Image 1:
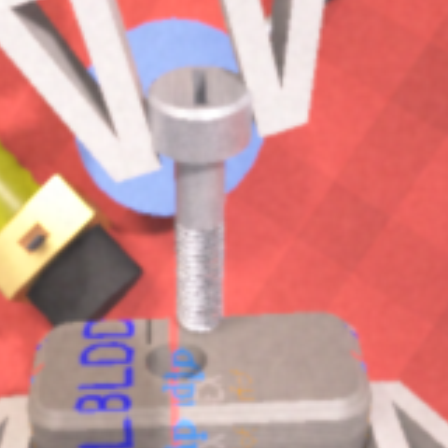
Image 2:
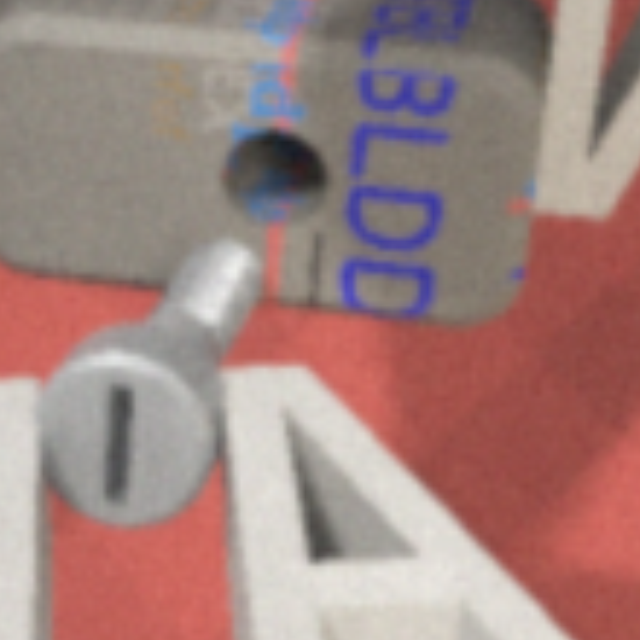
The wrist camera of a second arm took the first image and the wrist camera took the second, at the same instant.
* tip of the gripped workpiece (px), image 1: (199, 317)
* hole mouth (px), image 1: (176, 360)
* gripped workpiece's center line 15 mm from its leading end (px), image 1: (199, 198)
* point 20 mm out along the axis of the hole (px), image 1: (166, 184)
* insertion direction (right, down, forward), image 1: [0.06, 0.79, 0.61]
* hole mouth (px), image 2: (275, 179)
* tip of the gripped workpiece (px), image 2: (224, 277)
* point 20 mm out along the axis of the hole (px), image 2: (215, 320)
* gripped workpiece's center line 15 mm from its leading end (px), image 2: (170, 363)
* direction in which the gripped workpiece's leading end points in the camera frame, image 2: [0.28, -0.34, 0.90]
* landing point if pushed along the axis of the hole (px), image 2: (226, 272)
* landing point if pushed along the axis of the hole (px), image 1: (199, 323)
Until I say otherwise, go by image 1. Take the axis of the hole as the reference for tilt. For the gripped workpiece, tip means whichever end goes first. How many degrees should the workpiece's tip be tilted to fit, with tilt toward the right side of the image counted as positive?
2°
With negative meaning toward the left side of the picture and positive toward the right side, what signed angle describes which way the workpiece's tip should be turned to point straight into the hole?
+2°
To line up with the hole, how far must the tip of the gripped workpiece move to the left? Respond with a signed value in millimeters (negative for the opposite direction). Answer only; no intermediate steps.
3
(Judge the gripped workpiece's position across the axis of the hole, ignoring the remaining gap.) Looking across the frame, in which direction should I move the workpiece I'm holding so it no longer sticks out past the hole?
To the left.
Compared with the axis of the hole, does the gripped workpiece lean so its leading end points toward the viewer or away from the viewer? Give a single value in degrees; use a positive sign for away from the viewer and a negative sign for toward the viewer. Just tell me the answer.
5
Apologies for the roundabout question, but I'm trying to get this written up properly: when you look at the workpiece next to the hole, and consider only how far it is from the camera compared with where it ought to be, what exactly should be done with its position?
Move it closer to the camera
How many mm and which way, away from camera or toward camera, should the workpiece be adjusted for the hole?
6 mm toward the camera.
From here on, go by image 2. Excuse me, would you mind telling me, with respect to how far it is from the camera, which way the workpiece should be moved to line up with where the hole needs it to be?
Nearer the camera
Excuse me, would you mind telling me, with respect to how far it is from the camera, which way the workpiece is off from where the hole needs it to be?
Too far from the camera
